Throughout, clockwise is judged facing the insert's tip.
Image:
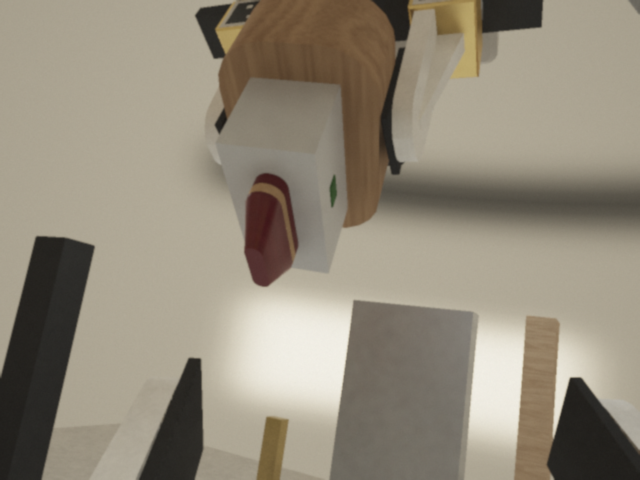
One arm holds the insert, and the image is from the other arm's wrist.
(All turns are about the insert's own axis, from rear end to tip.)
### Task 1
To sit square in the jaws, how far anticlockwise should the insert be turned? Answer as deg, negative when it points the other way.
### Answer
10
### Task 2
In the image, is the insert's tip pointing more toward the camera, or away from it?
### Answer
toward
